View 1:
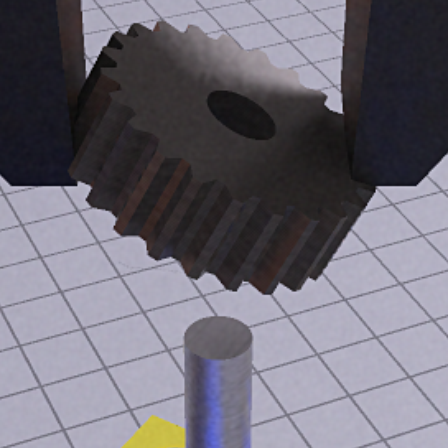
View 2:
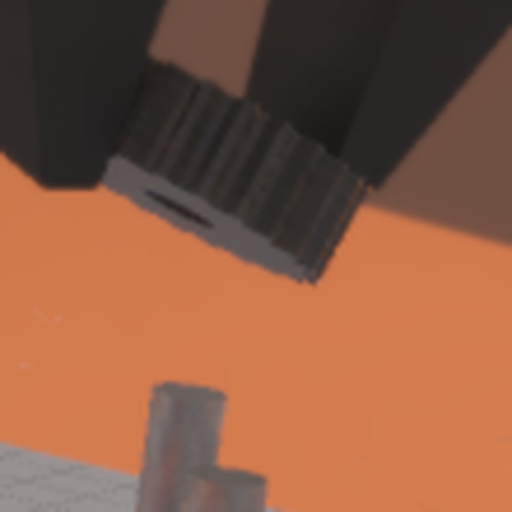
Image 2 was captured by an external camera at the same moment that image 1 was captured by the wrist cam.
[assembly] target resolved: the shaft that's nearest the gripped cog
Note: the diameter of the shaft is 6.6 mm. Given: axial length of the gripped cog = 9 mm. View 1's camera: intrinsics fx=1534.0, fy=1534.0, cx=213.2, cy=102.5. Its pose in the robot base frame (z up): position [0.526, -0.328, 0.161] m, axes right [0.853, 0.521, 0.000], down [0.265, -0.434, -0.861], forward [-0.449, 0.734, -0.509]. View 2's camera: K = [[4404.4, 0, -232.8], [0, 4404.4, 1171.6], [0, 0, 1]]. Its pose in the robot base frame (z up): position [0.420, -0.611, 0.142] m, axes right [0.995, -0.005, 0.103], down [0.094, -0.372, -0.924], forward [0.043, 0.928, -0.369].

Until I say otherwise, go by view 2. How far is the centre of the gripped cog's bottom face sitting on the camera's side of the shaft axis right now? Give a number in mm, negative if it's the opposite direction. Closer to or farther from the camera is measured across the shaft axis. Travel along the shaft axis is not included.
-1.1
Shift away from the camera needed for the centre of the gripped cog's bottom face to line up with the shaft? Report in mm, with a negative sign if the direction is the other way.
-1.1
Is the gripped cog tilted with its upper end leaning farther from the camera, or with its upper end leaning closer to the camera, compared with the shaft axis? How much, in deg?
16° farther
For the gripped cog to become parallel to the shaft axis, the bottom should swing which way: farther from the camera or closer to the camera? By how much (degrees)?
16° farther
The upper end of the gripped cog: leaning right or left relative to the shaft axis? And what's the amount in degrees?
21° right
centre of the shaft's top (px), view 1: x=218, y=337
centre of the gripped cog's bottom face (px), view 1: x=198, y=188
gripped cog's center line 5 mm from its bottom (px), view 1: x=222, y=147
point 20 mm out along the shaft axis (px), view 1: x=218, y=161
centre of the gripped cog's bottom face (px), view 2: x=178, y=208
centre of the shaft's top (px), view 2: x=189, y=391
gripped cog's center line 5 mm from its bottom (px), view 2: x=206, y=156
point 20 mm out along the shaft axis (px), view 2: x=221, y=159
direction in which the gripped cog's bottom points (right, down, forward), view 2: [-0.47, 0.88, 0.11]
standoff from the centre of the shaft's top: 15.3 mm
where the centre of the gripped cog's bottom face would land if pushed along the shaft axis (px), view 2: x=154, y=384
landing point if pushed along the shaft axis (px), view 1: x=199, y=319
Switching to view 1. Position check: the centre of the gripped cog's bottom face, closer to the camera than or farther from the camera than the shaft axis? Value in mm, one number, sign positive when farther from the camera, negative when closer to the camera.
2.8
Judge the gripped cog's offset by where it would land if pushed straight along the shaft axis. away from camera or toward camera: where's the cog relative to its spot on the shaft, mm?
away from camera, 2.8 mm
